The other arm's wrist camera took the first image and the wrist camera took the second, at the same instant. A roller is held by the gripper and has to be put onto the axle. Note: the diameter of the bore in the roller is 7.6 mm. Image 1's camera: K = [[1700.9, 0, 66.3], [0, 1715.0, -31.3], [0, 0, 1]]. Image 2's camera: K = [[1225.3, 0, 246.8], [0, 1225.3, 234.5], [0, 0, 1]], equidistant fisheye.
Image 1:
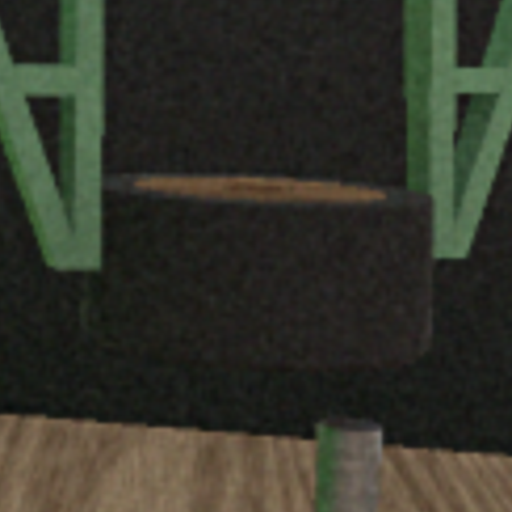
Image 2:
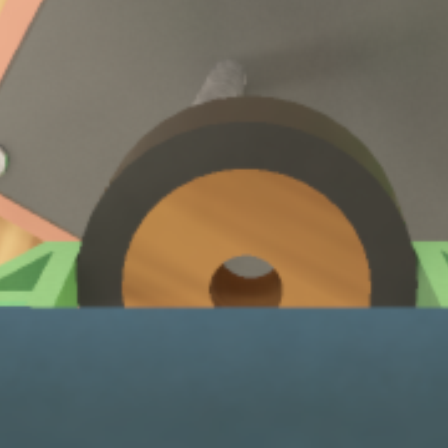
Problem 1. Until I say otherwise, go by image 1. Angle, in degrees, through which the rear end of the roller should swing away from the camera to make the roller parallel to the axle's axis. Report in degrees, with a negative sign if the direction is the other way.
0
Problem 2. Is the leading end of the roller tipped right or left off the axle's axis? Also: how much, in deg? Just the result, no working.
1 deg right
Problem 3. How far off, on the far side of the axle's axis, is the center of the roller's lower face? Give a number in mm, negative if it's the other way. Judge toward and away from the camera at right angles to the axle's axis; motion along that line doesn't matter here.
4.5
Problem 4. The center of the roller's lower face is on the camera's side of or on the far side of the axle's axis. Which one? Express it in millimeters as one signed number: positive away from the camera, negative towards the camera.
4.5
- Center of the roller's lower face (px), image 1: (254, 339)
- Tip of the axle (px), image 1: (350, 424)
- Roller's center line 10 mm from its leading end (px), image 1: (257, 241)
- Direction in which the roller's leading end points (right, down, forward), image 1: [-0.04, 1.00, -0.04]
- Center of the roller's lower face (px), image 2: (250, 246)
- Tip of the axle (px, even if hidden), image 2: (190, 164)
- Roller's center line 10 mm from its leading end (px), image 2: (247, 273)
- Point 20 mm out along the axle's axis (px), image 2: (171, 208)
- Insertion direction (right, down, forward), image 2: [0.05, -0.28, 0.96]
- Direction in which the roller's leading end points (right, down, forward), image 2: [0.03, -0.29, 0.96]
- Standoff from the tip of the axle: 6.7 mm
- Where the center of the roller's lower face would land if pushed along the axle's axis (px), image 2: (253, 230)
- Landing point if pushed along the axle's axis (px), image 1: (250, 405)
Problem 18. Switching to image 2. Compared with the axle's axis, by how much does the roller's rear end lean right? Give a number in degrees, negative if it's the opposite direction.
1
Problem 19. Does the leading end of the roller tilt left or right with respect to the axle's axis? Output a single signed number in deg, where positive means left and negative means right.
1
